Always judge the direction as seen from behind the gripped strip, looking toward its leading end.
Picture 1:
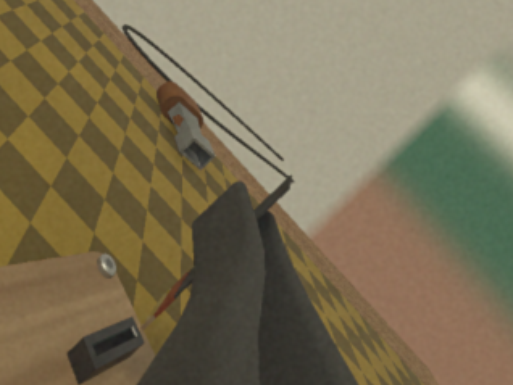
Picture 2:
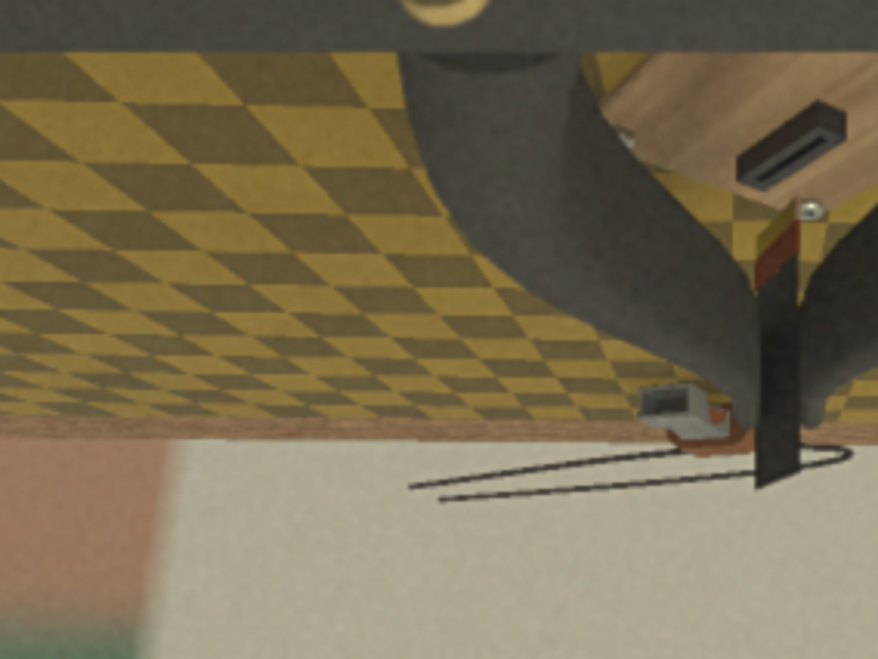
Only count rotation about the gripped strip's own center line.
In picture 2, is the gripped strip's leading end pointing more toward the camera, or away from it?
away
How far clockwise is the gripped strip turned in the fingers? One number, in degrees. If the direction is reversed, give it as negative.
+23
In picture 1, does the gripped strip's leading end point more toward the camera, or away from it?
away
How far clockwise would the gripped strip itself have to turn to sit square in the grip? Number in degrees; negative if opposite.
-23
